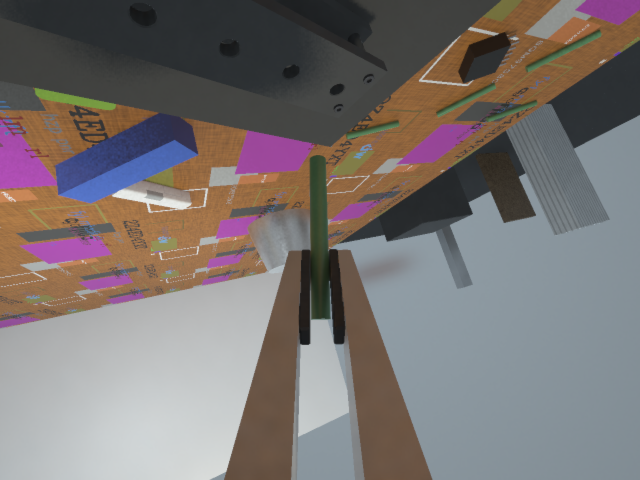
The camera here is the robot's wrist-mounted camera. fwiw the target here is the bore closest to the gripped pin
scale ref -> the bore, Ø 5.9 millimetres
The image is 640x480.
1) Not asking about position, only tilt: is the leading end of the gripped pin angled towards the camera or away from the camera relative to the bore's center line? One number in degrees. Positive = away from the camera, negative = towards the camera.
8
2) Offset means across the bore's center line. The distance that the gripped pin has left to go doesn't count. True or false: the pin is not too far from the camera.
False
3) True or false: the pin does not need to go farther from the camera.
True
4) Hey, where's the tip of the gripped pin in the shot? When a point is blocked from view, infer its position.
[317, 159]
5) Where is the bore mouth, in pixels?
[291, 72]
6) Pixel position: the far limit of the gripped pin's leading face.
[318, 164]
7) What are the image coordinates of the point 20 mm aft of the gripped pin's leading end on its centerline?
[318, 217]
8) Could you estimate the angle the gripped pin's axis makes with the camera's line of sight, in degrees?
57
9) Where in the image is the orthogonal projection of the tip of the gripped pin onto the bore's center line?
[317, 157]
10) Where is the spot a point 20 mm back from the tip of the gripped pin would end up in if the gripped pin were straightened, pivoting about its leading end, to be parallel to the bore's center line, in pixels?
[335, 217]
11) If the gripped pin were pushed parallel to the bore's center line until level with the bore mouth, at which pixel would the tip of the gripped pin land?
[291, 75]
